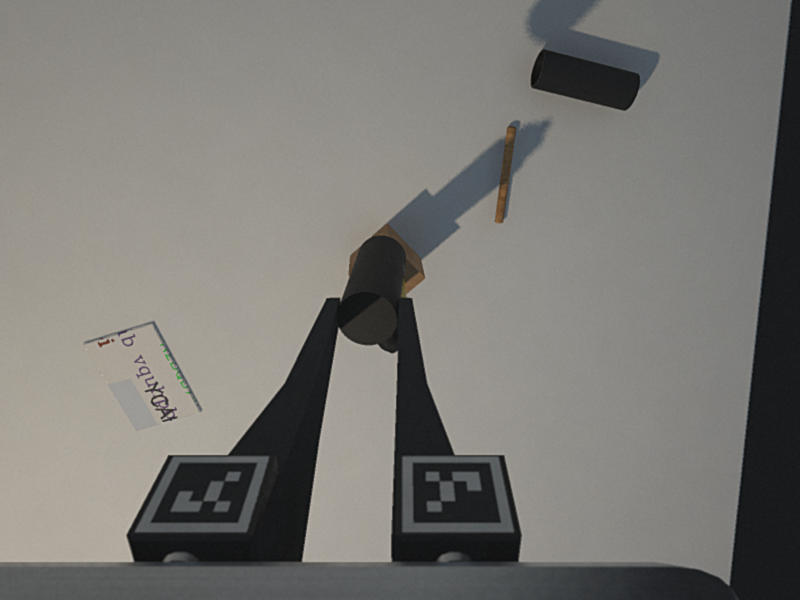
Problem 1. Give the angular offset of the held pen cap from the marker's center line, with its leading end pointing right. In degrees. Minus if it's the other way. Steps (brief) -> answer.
Leading end at (381, 258)
30 mm back along its center line: (373, 293)
If it were straight, that would be at (383, 291)
The difference has a component of 10.9 px left
At about 3.16 px/mm, that's 10.9 / 3.16 = 3.4 mm
Its tail end leans asin(3.4 / 30) = 7° that way, so its leading end points right
Final answer: 7
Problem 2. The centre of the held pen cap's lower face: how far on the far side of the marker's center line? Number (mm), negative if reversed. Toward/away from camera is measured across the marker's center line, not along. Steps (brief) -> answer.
Leading end at (381, 258), marker at (392, 349)
Gap along the axis ≈ 1.1 mm
Pushed straight on, it lands at (381, 257)
Its miss has a component of 92.3 px toward the camera
Scale that way ≈ 2.4 px/mm
Offset = 92.3 / 2.4 = 38.5 mm
Final answer: -38.5
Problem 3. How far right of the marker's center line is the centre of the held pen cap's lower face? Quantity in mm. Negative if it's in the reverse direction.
-1.6
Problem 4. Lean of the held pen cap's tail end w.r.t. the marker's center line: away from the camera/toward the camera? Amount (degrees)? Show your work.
If it were straight, the held pen cap would be seen about 21° from end-on
It's seen about 23° from end-on
Its tail end leans 23 - 21 = 2° away from the camera, so its leading end points toward the camera
Final answer: Away, 2°
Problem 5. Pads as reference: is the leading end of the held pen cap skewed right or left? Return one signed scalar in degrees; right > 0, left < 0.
3
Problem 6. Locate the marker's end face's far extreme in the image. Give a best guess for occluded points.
(392, 353)
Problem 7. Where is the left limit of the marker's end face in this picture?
(387, 349)
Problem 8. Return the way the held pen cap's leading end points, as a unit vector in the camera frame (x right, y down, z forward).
[0.06, -0.44, 0.90]
